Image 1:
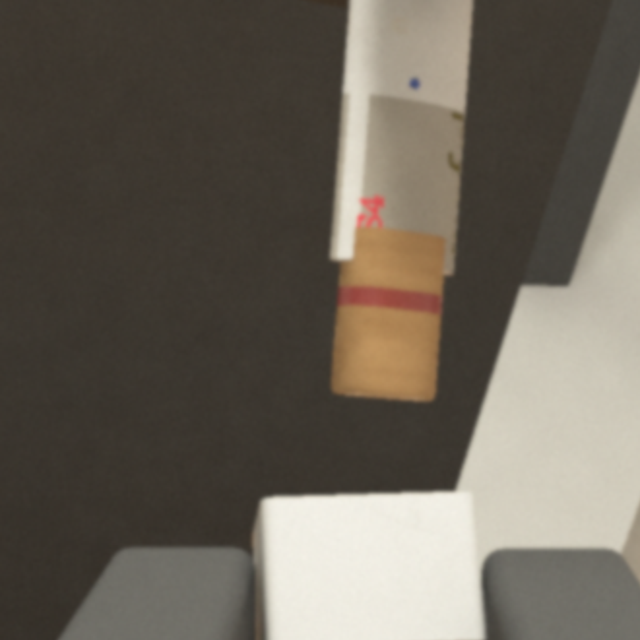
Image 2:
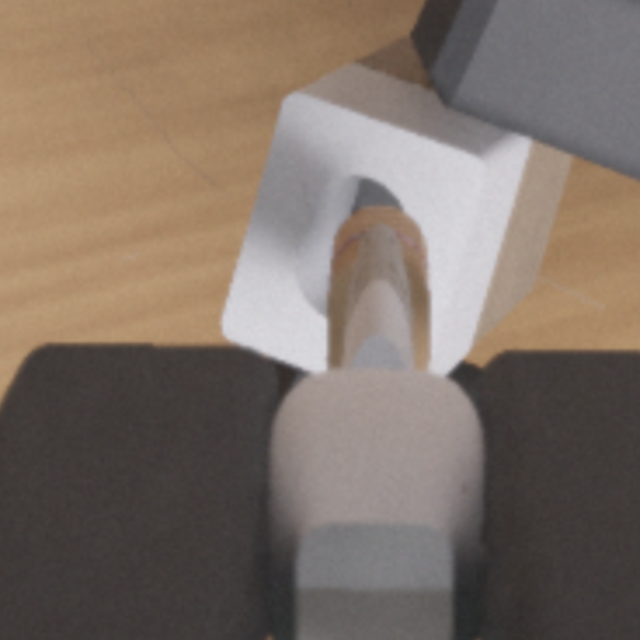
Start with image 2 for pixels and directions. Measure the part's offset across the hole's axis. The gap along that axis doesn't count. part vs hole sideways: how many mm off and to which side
5 mm, right

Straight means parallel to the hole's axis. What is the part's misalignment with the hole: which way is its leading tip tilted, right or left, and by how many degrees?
Left, 17 degrees

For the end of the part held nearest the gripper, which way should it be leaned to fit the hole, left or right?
left

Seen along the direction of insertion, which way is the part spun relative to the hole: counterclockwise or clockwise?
It's spun counterclockwise.

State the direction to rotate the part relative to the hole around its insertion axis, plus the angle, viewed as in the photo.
clockwise, 16°

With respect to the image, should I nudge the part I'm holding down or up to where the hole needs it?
down
